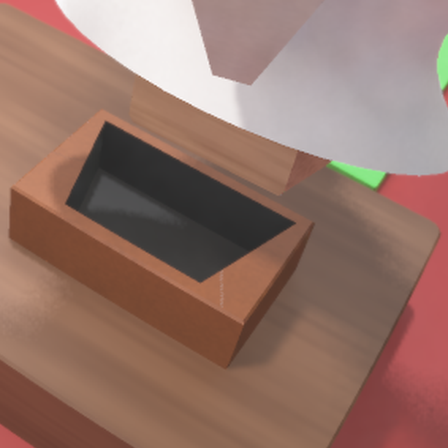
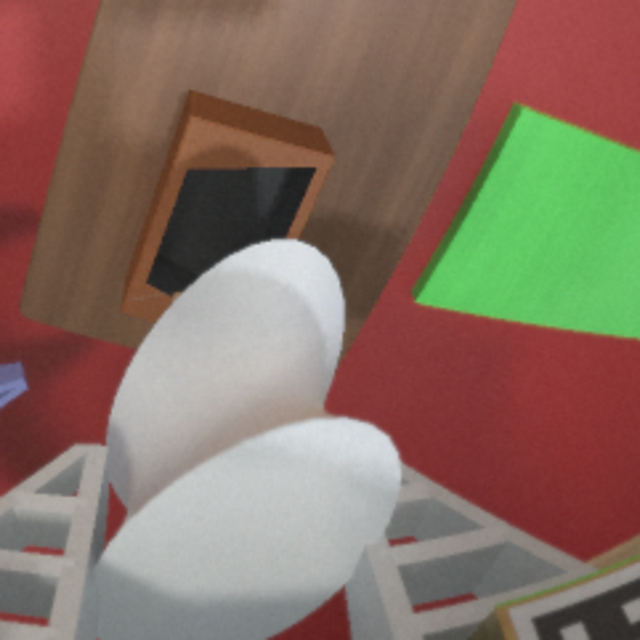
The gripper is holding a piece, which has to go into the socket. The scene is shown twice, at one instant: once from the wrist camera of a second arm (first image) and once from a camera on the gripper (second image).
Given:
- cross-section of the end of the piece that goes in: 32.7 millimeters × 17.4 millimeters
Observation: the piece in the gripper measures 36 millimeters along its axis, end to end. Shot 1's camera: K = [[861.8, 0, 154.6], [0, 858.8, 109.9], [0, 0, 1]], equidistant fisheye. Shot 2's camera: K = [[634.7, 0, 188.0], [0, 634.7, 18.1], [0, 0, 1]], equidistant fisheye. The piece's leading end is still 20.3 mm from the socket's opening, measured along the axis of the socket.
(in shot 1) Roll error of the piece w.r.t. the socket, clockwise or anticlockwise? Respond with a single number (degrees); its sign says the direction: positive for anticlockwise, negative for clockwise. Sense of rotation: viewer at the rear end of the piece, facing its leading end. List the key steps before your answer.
Across its leading end, its midline runs from [136, 76] to [336, 174]
Matched to the socket, that would run from [137, 74] to [335, 176]
So it's rolled about 1° anticlockwise
Answer: 1
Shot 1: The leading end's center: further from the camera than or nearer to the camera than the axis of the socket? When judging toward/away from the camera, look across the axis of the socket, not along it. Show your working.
Shot 1: leading end at [233, 124], socket at [165, 204]
Shot 2: leading end at [212, 358], socket at [222, 243]
Let g be the gap along the axis, d the offset away from shot 1's camera, and s the offset to the right in shot 1
s ≈ 6.4 mm
In shot 1 it looks 12.2 mm out along the axis: 0.69 g + 0.72 d - 0.03 s = 12.2
In shot 2 it looks -2.7 mm across the axis (right is positive): 1.0 d - 0.05 s = -2.7
Solving: g = 20.4 mm, d = -2.4 mm
Answer: nearer
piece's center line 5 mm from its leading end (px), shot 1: [241, 94]
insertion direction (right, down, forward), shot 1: [-0.14, 0.75, 0.65]
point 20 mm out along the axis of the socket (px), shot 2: [229, 323]
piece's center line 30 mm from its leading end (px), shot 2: [221, 539]
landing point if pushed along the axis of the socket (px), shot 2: [208, 275]
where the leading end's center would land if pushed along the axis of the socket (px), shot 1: [205, 226]
